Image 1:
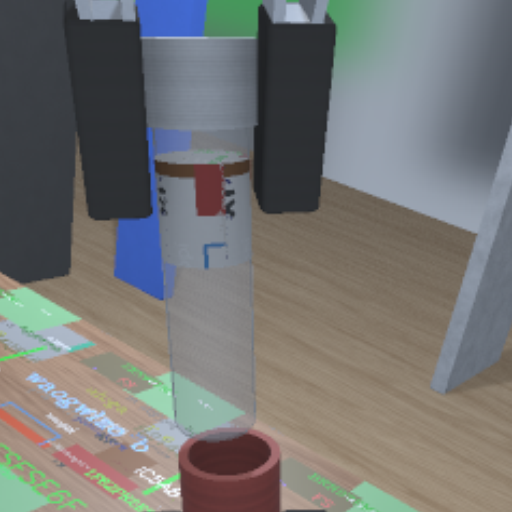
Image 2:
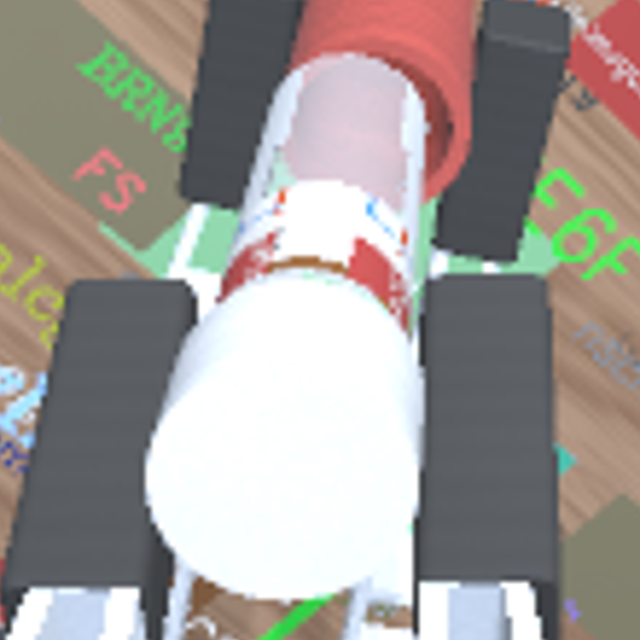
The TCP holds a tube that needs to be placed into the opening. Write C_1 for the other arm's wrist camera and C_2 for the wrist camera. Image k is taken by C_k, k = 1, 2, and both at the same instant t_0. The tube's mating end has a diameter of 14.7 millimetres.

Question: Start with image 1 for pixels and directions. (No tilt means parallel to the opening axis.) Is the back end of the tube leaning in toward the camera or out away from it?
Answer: away
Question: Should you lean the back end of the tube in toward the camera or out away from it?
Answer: toward
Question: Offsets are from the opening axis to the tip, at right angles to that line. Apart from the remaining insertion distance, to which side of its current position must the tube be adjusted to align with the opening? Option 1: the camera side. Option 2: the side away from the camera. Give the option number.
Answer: 1
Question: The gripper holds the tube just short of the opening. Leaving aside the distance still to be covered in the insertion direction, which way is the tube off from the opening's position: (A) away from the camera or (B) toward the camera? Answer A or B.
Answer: A
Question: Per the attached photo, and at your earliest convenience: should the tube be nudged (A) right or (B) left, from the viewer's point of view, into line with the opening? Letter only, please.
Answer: A
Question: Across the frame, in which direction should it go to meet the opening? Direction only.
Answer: right
